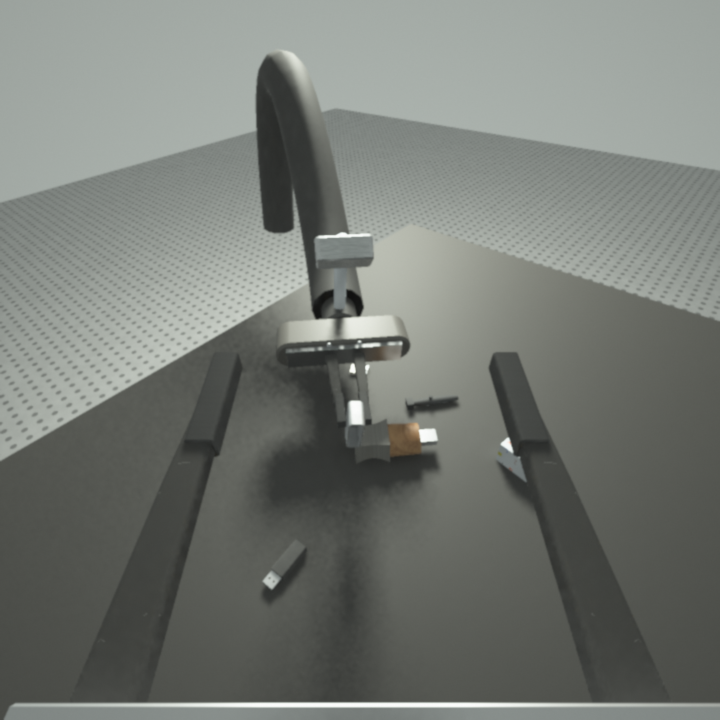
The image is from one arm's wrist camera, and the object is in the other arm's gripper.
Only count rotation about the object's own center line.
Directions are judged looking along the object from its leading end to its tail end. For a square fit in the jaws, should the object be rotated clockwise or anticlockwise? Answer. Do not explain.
Anticlockwise

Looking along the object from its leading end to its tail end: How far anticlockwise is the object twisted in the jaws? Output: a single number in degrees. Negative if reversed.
-5
